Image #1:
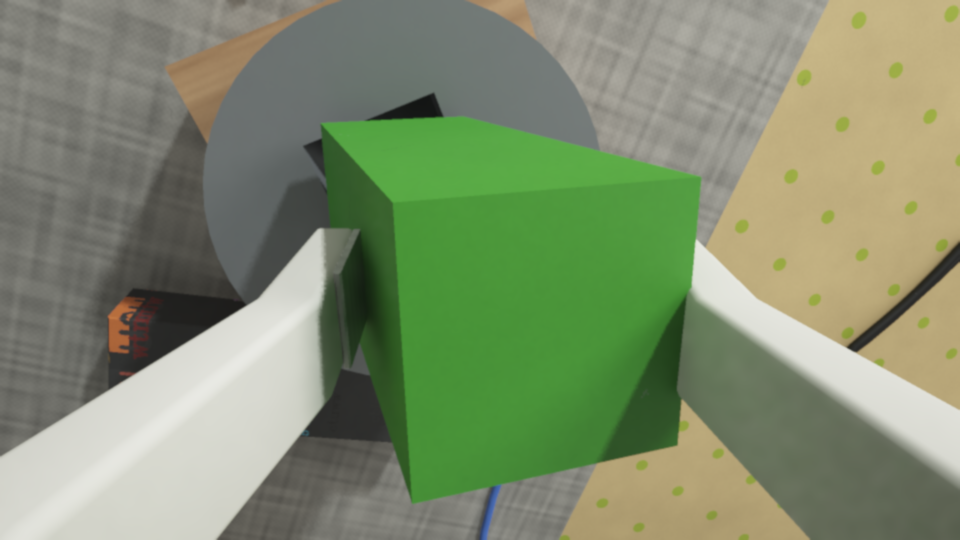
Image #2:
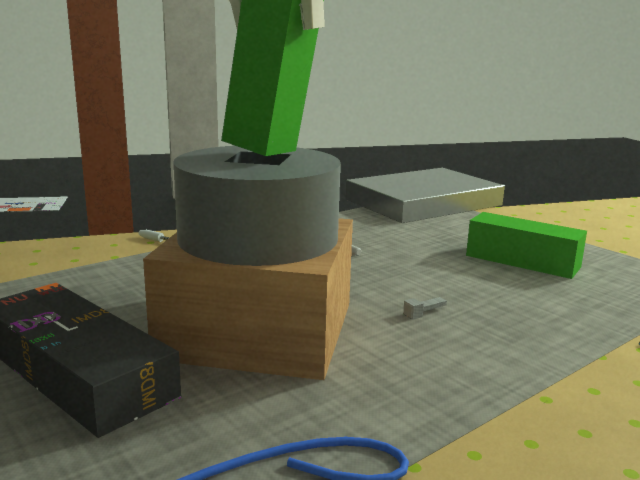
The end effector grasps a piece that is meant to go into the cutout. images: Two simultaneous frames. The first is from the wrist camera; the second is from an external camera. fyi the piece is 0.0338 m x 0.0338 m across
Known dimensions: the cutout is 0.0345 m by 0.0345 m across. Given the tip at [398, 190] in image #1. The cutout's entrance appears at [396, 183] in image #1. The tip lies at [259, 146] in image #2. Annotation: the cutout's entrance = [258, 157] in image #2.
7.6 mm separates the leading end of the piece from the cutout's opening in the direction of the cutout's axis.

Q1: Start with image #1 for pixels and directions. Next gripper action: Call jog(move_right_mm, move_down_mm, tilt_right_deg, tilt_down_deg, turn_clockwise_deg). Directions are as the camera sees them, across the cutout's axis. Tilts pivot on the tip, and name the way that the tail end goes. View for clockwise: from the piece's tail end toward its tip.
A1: jog(-0.2, 0.0, -9, 4, -20)
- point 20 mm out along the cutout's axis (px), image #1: [399, 204]
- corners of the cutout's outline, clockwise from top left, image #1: [302, 145], [434, 92], [483, 217], [362, 266]
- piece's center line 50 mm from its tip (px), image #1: [452, 242]
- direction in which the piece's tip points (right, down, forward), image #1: [-0.30, -0.29, 0.91]
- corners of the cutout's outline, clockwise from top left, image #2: [224, 161], [240, 151], [291, 154], [279, 165]
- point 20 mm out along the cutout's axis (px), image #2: [258, 126]
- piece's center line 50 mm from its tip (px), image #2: [272, 65]
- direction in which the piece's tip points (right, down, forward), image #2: [-0.19, 0.92, 0.34]
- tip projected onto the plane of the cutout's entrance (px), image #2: [259, 158]
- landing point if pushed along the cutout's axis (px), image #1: [397, 183]
